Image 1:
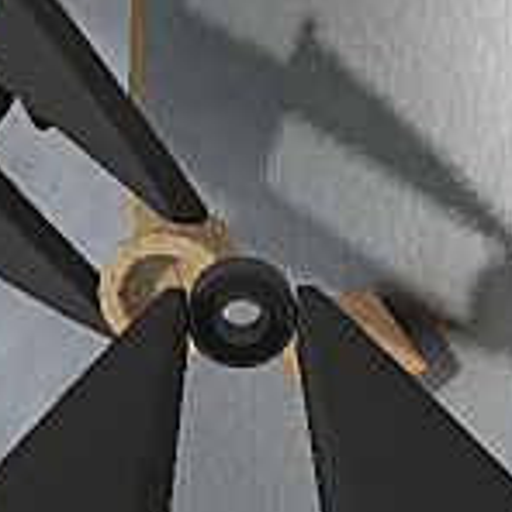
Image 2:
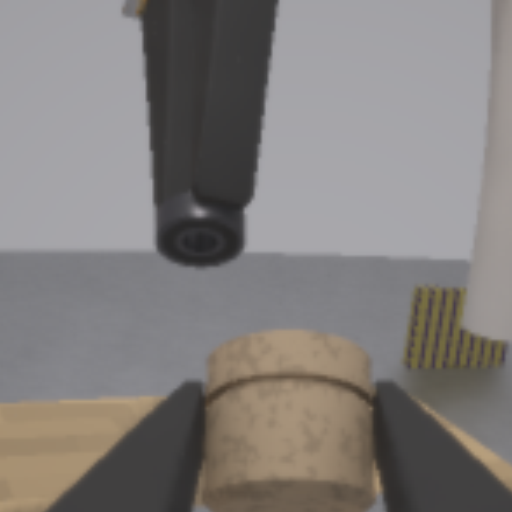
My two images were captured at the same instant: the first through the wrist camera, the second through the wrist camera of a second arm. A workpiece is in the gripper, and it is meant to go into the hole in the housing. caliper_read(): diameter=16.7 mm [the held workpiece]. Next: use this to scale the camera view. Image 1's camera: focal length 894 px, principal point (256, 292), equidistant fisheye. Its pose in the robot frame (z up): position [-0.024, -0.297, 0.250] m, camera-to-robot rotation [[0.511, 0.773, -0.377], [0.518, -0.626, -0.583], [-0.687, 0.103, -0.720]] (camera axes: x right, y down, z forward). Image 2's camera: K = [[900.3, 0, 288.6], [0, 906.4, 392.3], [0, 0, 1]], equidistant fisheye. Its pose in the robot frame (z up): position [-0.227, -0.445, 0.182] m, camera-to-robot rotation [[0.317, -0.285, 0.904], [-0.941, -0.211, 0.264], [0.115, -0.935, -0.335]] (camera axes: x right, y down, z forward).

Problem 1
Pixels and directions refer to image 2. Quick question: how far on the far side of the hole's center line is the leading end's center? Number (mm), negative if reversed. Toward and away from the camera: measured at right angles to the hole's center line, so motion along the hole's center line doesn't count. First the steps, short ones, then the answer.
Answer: Image 2: leading end at (200, 242), hole at (289, 365)
Image 1: leading end at (241, 306), hole at (164, 297)
Let g be the gap along the axis, d the offset away from image 2's camera, and s the offset to the right in image 2
s ≈ -15.6 mm
In image 2 it looks 22.5 mm out along the axis: 0.92 g - 0.4 d - 0.02 s = 22.5
In image 1 it looks 11.6 mm across the axis (right is positive): 1.0 d + 0.04 s = 11.6
Solving: g = 29.4 mm, d = 12.2 mm
=> +12.2

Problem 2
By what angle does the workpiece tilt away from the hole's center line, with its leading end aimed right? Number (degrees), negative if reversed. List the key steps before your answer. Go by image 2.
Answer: Leading end at (200, 242)
10 mm back along its center line: (201, 199)
If it were straight, that would be at (202, 197)
The difference has a component of 1.4 px left
At about 5.27 px/mm, that's 1.4 / 5.27 = 0.3 mm
Its back end leans asin(0.3 / 10) = 2° that way, so its leading end points right
=> +2

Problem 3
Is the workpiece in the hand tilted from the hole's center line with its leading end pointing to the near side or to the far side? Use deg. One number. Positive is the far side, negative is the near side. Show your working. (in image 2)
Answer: Leading end at (200, 242)
10 mm back along its center line: (201, 199)
If it were straight, that would be at (202, 197)
The difference has a component of 2.1 px to the far side
At about 2.95 px/mm, that's 2.1 / 2.95 = 0.7 mm
Its back end leans asin(0.7 / 10) = 4° that way, so its leading end points to the near side
=> -4
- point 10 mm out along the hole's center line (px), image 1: (156, 317)
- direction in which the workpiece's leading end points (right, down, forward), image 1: [-0.02, -0.36, 0.93]
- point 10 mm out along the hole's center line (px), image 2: (289, 308)
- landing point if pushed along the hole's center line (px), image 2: (192, 392)
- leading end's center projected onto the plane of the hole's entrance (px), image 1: (251, 247)

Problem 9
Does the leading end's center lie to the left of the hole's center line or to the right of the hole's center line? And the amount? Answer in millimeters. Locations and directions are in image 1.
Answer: right, 13.1 mm

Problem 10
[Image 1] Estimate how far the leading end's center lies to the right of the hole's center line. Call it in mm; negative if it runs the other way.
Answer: +13.1
